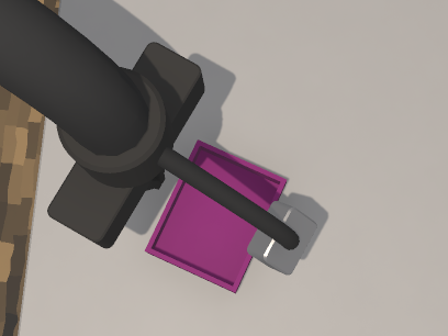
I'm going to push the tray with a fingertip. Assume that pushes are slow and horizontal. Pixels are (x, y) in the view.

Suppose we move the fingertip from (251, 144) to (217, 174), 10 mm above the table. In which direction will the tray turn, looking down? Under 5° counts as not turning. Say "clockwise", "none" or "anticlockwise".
anticlockwise
